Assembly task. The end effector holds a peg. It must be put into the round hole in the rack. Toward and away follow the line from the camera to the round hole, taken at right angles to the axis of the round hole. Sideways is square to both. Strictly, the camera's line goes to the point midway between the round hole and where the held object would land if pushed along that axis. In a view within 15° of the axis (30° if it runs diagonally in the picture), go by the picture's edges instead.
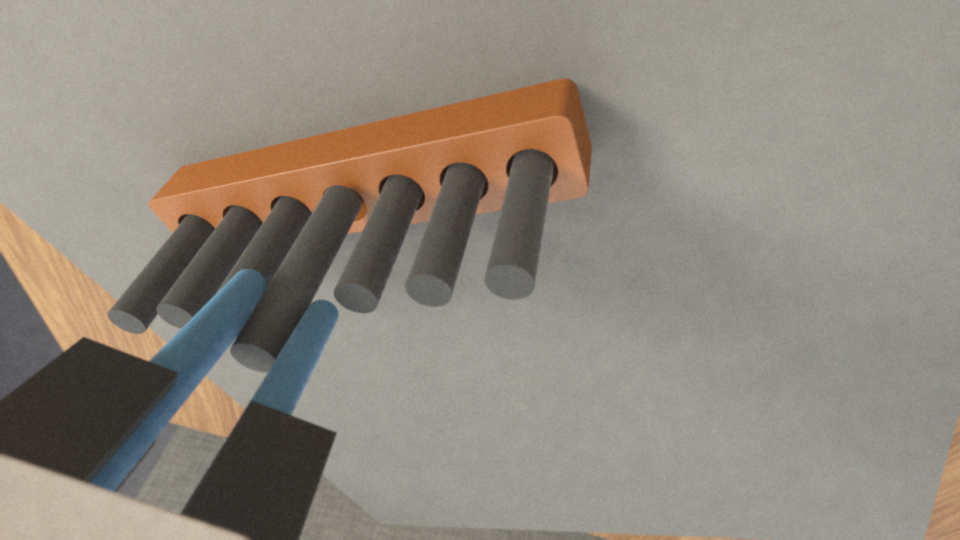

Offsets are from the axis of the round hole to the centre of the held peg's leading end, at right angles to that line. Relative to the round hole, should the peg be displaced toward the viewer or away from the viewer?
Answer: Away from the viewer

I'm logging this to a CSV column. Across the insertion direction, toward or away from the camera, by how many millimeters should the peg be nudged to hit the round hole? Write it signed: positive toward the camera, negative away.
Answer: -5

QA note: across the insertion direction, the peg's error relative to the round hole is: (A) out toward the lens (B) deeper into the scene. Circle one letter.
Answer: A
